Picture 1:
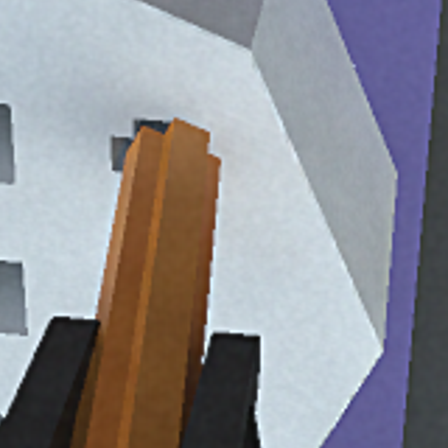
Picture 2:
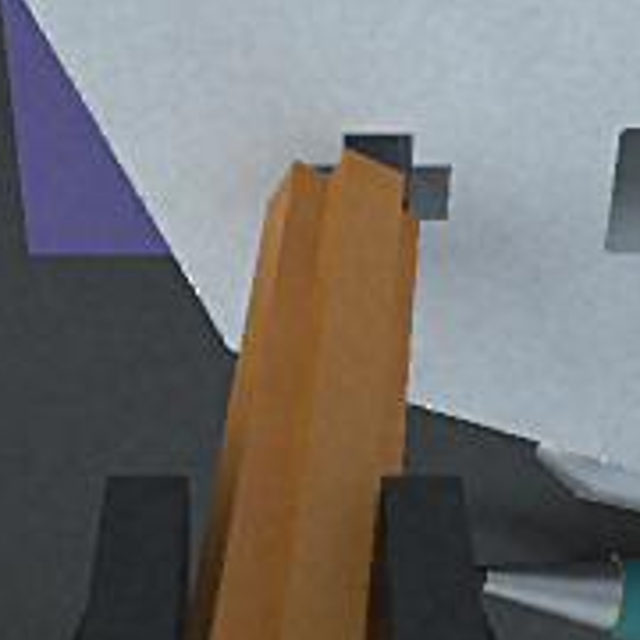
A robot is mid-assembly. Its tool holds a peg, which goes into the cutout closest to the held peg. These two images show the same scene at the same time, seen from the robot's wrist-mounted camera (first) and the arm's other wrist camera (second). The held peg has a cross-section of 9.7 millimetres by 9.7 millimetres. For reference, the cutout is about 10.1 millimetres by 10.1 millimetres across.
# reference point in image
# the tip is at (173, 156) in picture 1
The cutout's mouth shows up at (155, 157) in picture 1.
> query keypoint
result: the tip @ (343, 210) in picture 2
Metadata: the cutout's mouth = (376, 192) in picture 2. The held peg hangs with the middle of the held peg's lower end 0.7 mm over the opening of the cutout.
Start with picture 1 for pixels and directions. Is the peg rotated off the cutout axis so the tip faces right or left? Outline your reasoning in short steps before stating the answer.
Tip at (173, 156)
30 mm back along its center line: (146, 352)
If it were straight, that would be at (111, 346)
The difference has a component of 35.2 px right
At about 10.81 px/mm, that's 35.2 / 10.81 = 3.3 mm
Its back end leans asin(3.3 / 30) = 6° that way, so its tip points left
Final answer: left

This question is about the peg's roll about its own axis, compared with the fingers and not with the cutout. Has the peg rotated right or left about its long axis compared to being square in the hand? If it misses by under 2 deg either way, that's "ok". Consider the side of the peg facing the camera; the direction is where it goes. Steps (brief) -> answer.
Across its tip, its midline runs from (134, 139) to (212, 172)
Square in the fingers, that would run from (130, 155) to (217, 157)
So it's rolled about 26° right
Final answer: right

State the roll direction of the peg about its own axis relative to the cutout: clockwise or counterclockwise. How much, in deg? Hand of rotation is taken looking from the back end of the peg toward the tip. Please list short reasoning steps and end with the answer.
Across its tip, its midline runs from (134, 139) to (212, 172)
Matched to the cutout, that would run from (130, 155) to (217, 157)
So it's rolled about 26° clockwise
Final answer: clockwise, 26 deg
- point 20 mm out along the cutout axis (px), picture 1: (114, 275)
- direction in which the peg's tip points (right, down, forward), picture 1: [-0.02, -0.45, 0.89]
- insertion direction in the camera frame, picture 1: [0.09, -0.43, 0.90]
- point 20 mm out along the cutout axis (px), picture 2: (390, 398)
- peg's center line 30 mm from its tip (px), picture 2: (299, 541)
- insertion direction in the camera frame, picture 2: [0.00, -0.58, 0.82]
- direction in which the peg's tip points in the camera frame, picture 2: [0.11, -0.56, 0.82]
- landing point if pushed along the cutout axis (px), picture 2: (343, 203)
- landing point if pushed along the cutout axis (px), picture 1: (174, 152)
